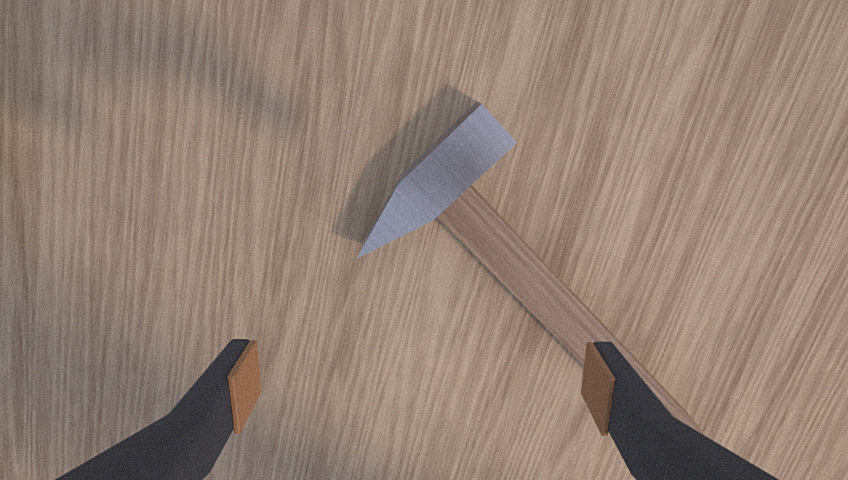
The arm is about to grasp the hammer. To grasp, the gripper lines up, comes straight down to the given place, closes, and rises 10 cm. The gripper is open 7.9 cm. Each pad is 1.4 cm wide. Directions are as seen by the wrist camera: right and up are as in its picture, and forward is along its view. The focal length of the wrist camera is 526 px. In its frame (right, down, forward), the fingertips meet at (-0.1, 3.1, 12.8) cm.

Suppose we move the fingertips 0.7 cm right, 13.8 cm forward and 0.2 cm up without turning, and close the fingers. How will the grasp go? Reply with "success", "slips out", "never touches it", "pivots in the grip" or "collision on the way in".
collision on the way in

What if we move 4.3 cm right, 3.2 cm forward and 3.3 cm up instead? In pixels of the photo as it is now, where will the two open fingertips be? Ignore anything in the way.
(433, 233) and (692, 235)

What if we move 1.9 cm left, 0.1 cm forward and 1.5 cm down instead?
(184, 425) and (506, 427)
